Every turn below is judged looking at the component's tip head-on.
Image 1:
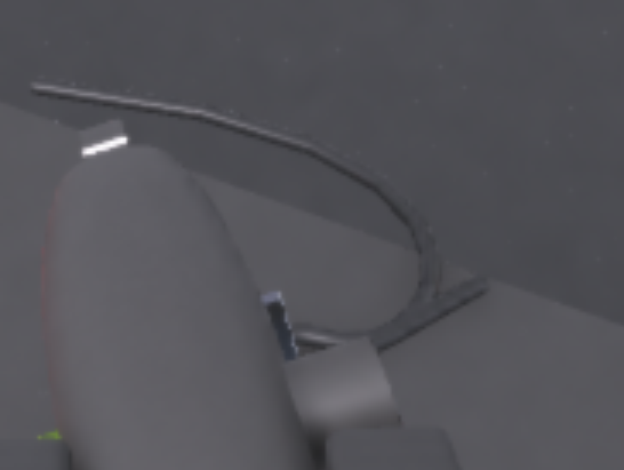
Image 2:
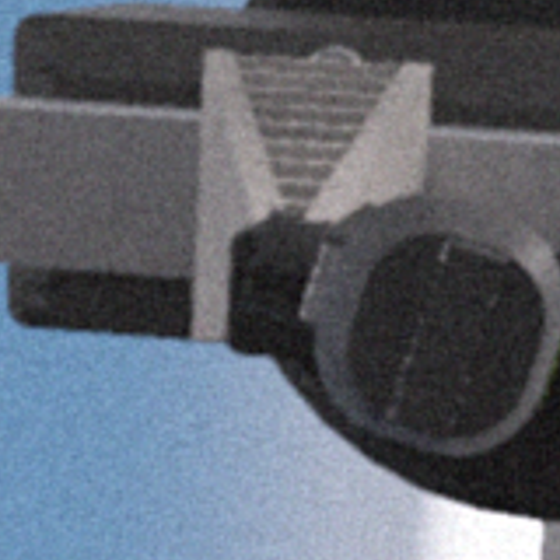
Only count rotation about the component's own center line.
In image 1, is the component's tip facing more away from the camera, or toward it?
away
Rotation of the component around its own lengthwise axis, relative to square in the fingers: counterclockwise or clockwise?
clockwise
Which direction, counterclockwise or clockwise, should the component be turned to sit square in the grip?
counterclockwise
